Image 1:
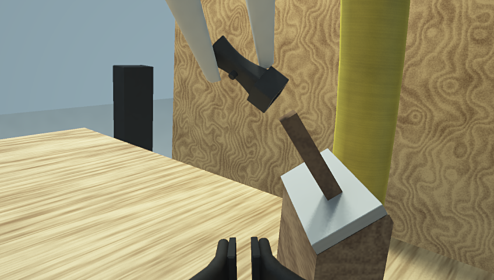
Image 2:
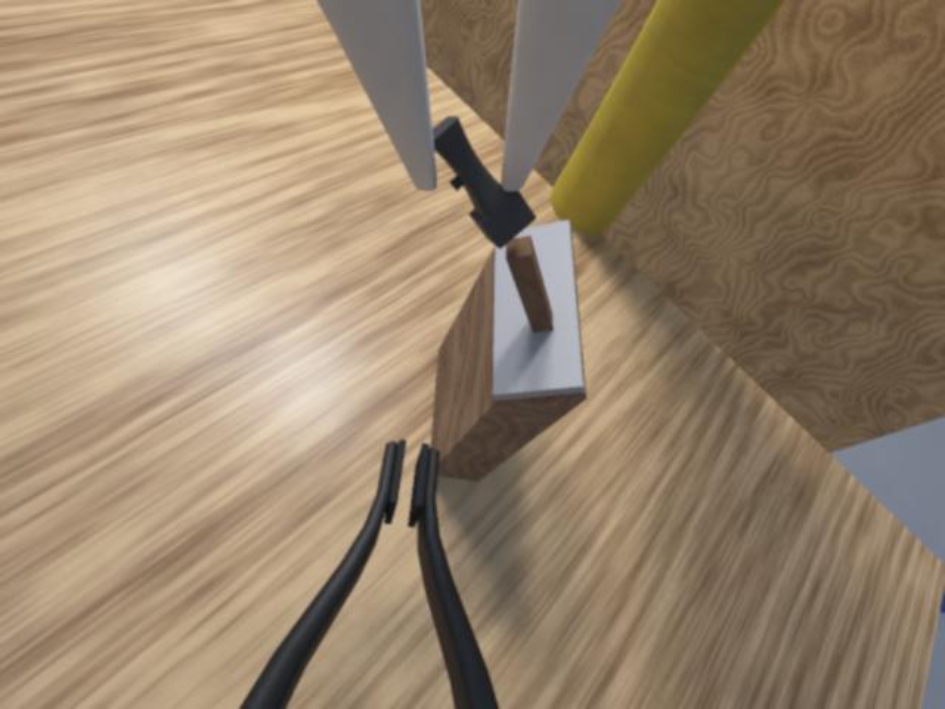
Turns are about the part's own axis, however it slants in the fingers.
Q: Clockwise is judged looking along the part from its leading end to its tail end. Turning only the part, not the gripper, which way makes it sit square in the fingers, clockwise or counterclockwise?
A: counterclockwise

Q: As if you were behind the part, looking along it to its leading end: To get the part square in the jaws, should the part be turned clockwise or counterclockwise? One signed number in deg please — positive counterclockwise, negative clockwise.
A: -19

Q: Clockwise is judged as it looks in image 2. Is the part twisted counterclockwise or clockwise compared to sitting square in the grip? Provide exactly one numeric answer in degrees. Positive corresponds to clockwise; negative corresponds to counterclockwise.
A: -19
